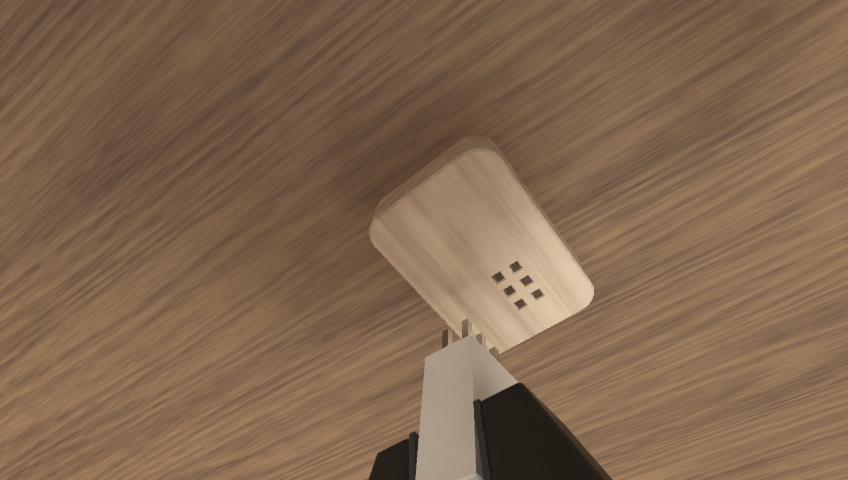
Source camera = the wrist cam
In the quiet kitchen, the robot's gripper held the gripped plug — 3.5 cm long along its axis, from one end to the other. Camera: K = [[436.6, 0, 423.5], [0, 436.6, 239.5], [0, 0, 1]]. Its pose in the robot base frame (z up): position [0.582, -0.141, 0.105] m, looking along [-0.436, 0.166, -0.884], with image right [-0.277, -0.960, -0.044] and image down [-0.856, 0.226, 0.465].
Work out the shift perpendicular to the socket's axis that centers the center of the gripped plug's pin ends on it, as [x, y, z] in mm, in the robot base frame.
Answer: [-1.8, -12.7, 0.0]
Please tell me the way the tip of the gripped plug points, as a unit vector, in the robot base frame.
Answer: [0.08, -0.05, -1.00]
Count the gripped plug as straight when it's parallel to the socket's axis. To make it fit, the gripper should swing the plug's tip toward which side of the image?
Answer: Left
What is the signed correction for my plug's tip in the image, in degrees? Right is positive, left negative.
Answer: -2.3°
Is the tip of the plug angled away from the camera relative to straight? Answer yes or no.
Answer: no
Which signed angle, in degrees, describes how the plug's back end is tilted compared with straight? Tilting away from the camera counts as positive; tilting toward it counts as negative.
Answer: +5.0°
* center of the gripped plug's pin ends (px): [470, 340]
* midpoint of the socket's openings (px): [518, 286]
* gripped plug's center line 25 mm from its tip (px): [474, 450]
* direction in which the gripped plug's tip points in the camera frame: [0.06, -0.54, 0.84]
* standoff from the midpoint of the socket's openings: 19.1 mm
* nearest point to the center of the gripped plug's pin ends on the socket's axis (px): [531, 336]
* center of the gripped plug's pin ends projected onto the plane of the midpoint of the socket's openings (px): [467, 290]
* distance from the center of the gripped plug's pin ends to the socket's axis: 12.9 mm
